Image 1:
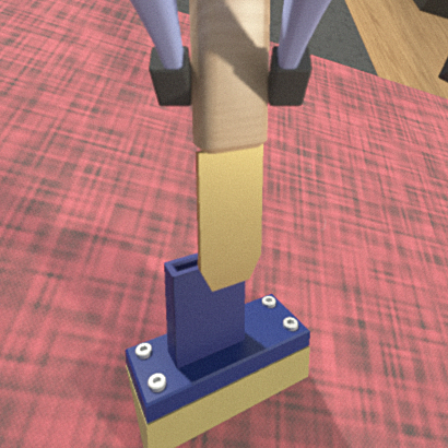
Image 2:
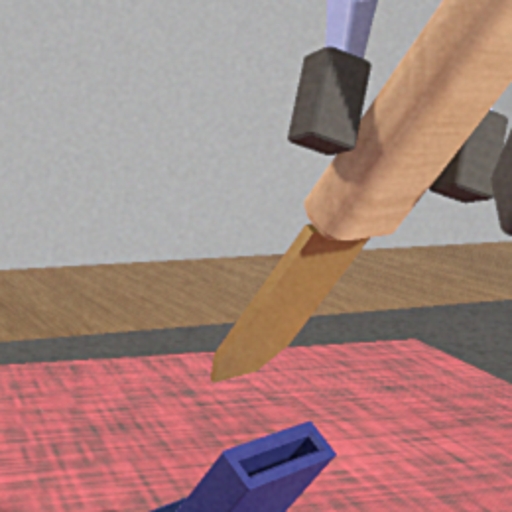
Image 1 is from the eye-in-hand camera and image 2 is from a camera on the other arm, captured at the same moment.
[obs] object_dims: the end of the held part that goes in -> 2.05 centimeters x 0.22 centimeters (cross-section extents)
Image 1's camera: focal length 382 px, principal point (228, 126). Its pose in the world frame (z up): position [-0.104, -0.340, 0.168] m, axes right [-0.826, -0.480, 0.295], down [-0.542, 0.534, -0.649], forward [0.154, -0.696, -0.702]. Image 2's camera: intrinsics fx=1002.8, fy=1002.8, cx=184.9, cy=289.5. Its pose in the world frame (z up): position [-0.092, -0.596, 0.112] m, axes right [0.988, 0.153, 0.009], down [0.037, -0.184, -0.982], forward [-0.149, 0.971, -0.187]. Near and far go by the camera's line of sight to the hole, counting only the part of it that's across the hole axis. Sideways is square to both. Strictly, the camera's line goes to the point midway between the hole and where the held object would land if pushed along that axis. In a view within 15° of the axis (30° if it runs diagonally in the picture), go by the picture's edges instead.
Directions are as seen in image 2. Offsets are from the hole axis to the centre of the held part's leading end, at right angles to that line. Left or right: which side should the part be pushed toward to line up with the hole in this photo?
right
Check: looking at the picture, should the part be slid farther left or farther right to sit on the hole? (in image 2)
Farther right
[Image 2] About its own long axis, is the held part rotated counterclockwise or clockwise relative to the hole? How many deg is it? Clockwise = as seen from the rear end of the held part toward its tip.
Clockwise, 1°
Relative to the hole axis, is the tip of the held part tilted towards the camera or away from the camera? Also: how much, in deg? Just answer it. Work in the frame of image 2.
0°
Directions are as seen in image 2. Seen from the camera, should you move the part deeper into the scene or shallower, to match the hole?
Shallower
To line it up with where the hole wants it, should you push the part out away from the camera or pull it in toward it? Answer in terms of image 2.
Pull in
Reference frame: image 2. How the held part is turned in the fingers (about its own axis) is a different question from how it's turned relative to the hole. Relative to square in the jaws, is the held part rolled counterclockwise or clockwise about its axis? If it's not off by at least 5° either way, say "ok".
Counterclockwise
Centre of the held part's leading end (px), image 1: (230, 284)
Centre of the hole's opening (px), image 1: (205, 258)
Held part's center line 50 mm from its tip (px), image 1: (230, 124)
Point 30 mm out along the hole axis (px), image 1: (204, 177)
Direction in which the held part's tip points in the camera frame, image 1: [0.00, 0.98, 0.22]
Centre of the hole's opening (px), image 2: (281, 453)
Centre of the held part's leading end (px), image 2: (233, 375)
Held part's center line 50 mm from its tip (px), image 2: (364, 197)
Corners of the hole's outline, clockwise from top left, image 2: (239, 459), (310, 433), (321, 447), (250, 474)
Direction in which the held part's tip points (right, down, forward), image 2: [-0.44, 0.69, 0.58]
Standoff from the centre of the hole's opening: 1.8 mm
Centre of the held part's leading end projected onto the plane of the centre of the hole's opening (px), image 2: (229, 380)
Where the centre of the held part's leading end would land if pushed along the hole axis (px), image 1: (230, 289)
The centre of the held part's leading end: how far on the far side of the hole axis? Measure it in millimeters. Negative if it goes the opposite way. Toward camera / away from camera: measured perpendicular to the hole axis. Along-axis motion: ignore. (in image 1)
-17.2
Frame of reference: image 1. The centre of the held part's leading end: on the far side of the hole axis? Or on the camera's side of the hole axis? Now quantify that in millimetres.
Camera's side, 17.2 mm
